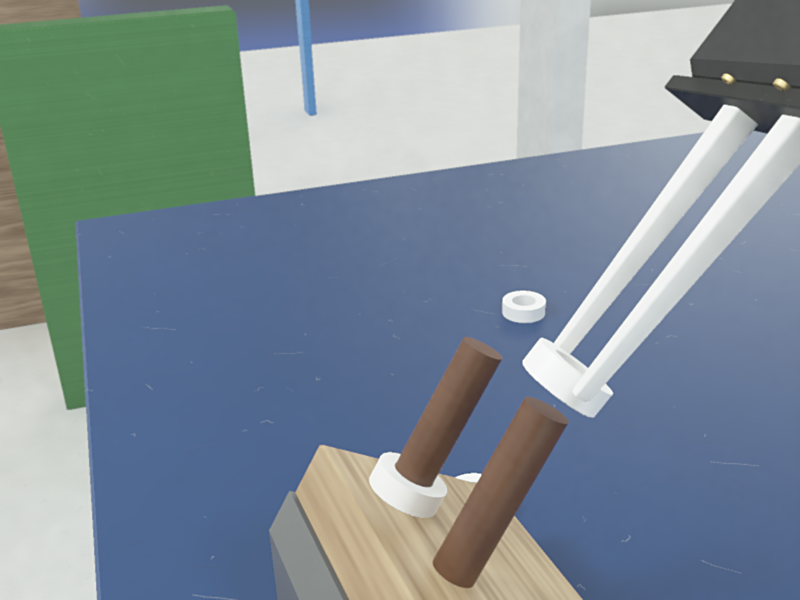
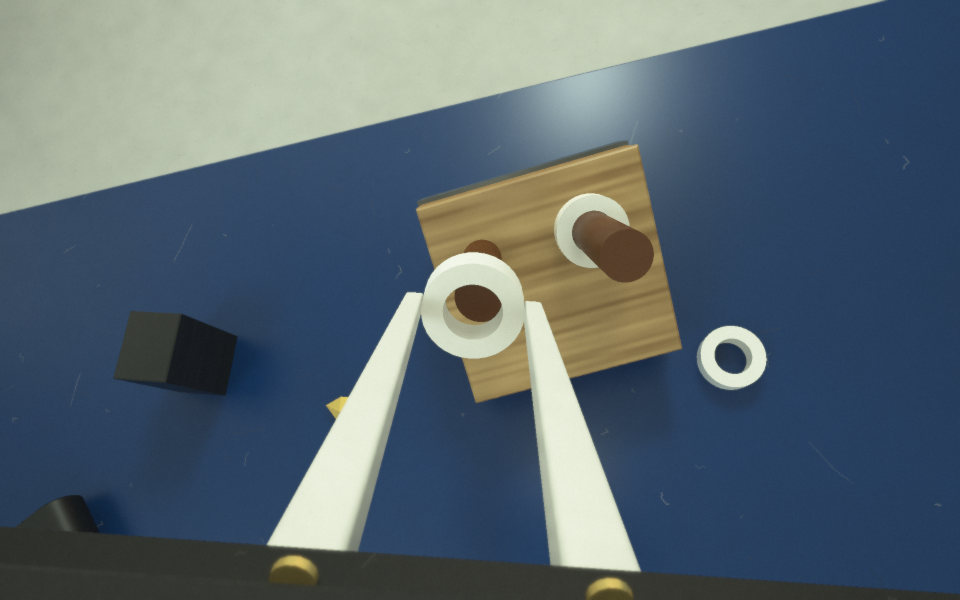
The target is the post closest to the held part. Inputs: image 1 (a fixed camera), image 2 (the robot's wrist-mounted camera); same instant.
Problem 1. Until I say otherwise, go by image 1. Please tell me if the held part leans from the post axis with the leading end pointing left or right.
left

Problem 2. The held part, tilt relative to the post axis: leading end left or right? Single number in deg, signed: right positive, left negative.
-8.3

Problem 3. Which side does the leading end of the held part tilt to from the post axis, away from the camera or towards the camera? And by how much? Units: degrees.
towards, 3.6 degrees

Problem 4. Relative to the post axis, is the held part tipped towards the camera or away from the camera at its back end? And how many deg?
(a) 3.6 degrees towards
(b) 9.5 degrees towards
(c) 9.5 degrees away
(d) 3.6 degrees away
d

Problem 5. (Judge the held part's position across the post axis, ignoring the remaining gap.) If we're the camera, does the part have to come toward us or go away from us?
away from us

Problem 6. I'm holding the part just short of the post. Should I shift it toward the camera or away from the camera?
I should shift it away from the camera.
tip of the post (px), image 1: (546, 410)
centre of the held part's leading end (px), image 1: (557, 389)
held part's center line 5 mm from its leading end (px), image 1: (567, 376)
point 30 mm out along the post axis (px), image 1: (593, 328)
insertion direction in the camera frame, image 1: [-0.45, 0.87, 0.21]
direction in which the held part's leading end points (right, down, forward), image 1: [-0.58, 0.79, 0.18]
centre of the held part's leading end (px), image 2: (473, 299)
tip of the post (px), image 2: (481, 296)
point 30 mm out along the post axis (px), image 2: (480, 325)
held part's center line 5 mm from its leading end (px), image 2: (473, 306)
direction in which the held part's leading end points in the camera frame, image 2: [0.02, -0.39, 0.92]
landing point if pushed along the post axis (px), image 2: (474, 292)
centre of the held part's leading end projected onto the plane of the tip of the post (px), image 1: (545, 411)
